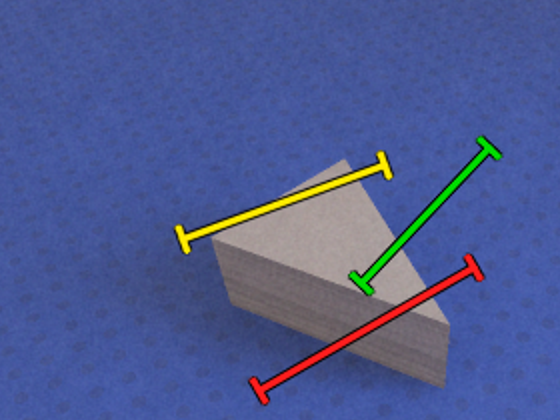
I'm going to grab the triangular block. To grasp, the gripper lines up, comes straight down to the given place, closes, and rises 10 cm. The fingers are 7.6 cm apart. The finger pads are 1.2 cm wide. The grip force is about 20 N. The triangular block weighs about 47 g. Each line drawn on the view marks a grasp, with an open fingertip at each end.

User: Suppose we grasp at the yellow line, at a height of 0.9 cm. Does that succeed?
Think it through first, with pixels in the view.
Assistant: Open fingertips: (182, 239) and (384, 165)
Way in: clear.
Between the pads: nothing. They close 0.8 cm to the side of it.
Answer: No
